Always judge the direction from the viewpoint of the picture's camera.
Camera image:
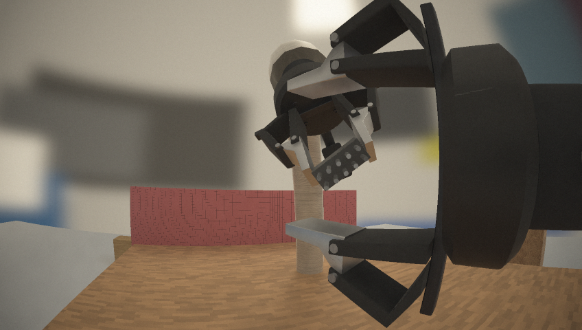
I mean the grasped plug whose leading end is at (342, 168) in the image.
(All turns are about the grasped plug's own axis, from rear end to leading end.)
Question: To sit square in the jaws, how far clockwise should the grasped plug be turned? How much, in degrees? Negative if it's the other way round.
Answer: 14.1

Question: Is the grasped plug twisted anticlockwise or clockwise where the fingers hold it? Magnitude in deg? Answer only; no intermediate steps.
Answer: 14.1 degrees anticlockwise
